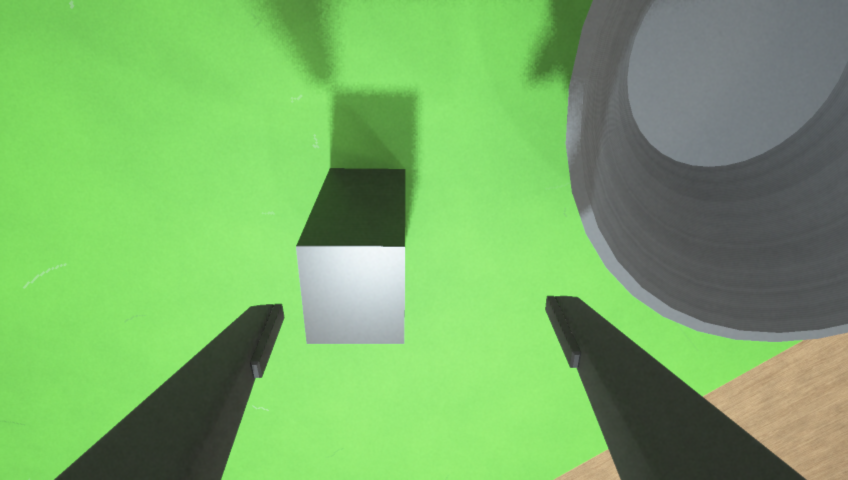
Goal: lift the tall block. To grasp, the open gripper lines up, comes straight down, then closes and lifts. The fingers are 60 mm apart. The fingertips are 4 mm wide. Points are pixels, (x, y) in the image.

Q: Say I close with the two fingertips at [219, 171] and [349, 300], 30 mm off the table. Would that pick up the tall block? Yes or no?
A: No
